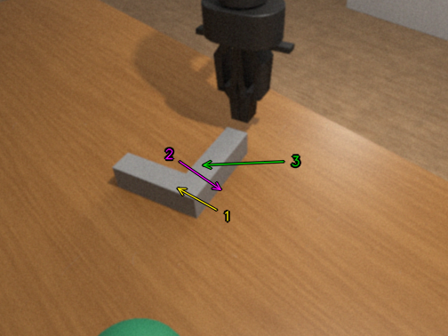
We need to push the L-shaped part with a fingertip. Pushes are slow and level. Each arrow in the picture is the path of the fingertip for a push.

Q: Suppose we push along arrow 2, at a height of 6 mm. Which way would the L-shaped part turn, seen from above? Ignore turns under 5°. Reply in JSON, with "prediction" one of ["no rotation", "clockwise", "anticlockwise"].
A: {"prediction": "clockwise"}
